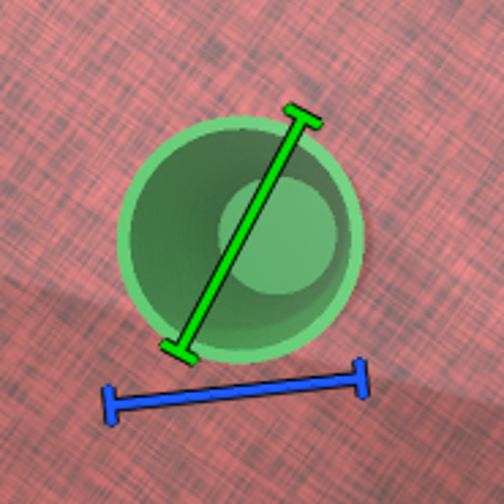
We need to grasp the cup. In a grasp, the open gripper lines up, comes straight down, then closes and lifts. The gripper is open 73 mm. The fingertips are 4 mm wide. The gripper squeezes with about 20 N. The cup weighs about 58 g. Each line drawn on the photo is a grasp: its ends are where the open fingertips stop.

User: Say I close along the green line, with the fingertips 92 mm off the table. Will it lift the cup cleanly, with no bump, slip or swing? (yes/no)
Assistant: yes
